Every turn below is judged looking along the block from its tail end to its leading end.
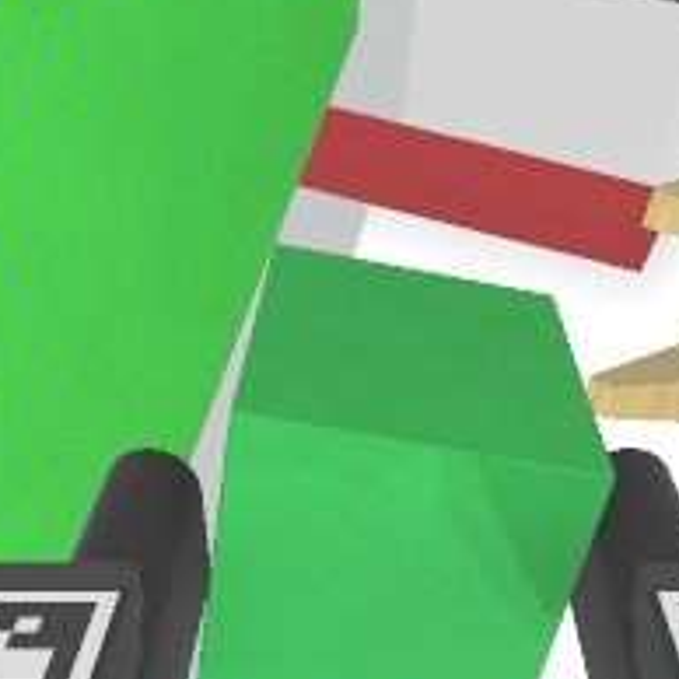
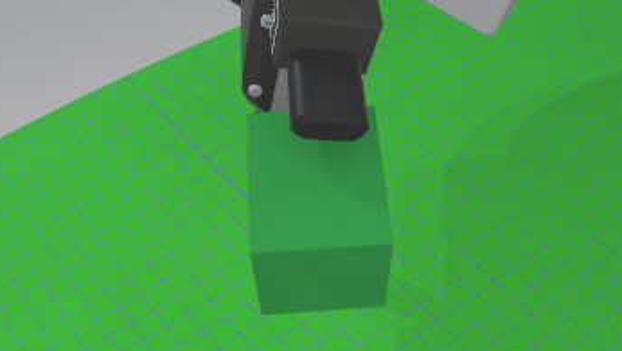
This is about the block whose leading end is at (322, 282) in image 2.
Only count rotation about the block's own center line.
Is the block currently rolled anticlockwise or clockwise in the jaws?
clockwise
